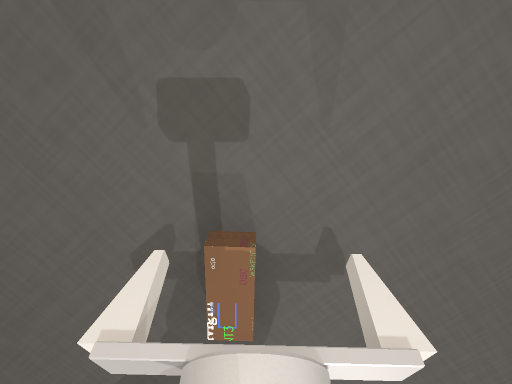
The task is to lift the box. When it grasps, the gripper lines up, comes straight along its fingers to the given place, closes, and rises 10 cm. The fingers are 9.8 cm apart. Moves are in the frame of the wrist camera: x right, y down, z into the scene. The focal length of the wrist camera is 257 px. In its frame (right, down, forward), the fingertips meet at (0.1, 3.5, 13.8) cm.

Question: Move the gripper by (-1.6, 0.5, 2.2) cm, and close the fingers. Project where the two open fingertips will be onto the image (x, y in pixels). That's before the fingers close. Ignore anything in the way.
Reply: (154, 255) and (310, 258)

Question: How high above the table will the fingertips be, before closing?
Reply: 1.8 cm

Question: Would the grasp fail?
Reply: No.

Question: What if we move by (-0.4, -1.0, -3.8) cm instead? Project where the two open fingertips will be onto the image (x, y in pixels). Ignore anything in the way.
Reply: (122, 253) and (372, 259)

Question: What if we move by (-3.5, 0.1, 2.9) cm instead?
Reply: (128, 246) and (278, 249)

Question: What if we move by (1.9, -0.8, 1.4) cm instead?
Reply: (207, 236) and (372, 239)
